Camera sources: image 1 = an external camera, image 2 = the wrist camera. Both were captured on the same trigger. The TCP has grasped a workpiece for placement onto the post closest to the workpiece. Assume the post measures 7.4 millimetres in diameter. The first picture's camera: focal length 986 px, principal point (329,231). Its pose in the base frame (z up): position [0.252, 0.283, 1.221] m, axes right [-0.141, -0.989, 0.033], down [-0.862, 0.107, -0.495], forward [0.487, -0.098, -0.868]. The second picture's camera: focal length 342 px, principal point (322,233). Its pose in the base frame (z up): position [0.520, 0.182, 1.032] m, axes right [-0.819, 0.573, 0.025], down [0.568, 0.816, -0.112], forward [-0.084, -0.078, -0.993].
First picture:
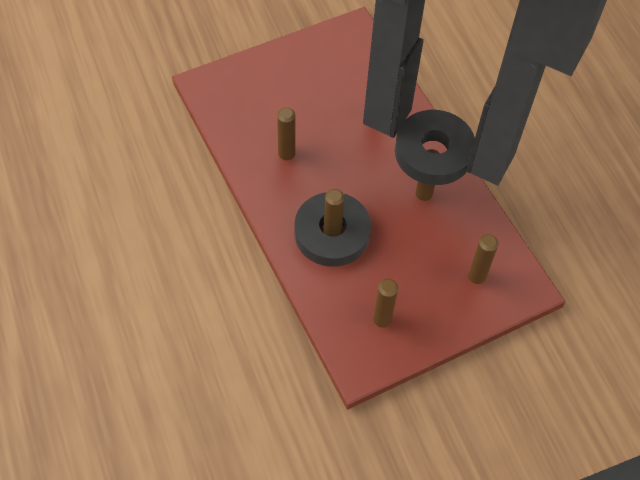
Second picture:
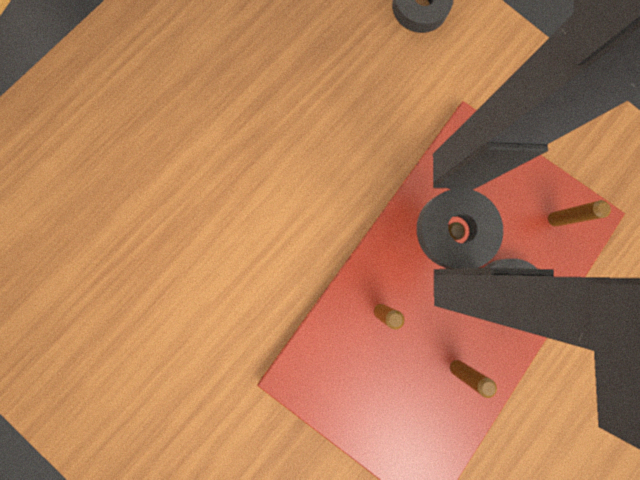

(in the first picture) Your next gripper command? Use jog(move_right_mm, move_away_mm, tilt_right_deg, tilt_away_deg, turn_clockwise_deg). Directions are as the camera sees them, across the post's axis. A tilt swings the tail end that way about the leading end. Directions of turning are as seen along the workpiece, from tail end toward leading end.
jog(-0.2, -1.2, 0, 0, 0)
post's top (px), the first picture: (432,155)
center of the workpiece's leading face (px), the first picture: (433,152)
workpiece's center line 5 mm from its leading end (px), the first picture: (435,145)
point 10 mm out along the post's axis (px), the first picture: (435,140)
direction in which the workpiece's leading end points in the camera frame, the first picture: [-0.03, 0.50, 0.87]
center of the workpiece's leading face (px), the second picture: (454,230)
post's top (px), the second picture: (457,230)
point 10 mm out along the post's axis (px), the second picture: (469,227)
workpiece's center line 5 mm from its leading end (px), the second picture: (460,229)
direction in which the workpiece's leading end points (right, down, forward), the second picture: [-0.02, 0.11, 0.99]
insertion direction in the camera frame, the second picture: [-0.02, 0.11, 0.99]
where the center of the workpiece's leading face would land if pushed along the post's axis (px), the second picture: (454,230)
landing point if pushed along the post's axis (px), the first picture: (433,152)
